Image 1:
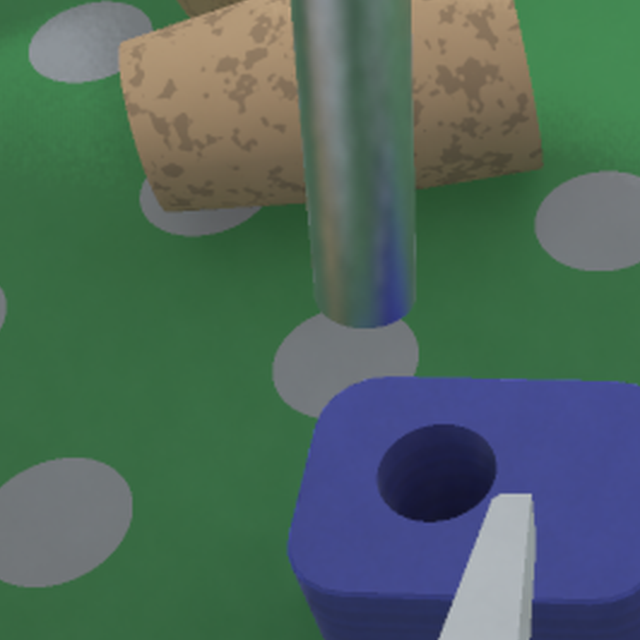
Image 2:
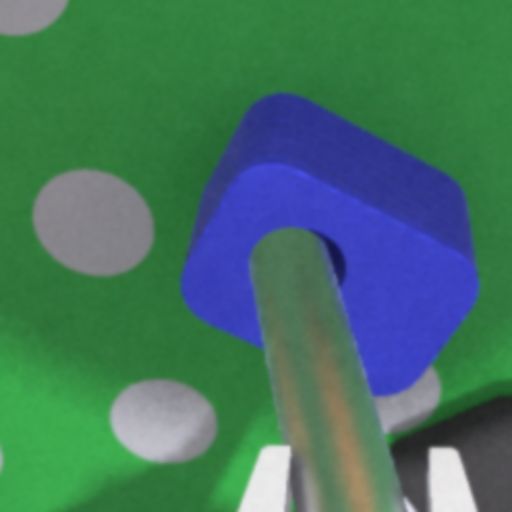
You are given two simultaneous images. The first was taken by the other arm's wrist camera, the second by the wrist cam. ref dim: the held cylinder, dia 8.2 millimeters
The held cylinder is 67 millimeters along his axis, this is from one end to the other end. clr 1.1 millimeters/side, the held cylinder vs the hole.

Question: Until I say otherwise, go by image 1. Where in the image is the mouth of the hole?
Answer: [436, 472]
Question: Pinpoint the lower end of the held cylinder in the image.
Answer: [365, 296]
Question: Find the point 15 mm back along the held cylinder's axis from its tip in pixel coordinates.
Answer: [358, 151]
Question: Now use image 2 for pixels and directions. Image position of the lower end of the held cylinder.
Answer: [288, 261]
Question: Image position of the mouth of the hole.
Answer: [301, 268]
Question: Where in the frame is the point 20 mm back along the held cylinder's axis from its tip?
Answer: [316, 371]
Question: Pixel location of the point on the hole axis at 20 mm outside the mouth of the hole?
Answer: [292, 367]
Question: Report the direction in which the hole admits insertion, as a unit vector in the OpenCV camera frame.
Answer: [-0.01, -0.60, 0.80]
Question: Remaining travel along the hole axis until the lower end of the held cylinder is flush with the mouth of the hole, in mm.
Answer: 14 mm
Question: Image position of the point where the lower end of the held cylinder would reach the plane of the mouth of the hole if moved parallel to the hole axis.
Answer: [295, 198]
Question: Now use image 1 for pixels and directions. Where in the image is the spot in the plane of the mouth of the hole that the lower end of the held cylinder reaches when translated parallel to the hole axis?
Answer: [397, 401]
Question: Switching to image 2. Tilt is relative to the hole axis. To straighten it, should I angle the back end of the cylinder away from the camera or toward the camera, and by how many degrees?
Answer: Away from the camera, 2 degrees
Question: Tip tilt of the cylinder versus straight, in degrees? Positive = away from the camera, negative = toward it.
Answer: +2°
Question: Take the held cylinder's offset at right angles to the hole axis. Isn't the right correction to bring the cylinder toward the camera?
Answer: No
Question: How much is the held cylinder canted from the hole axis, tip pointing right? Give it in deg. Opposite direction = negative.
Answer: -10
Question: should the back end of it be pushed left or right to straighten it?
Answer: left
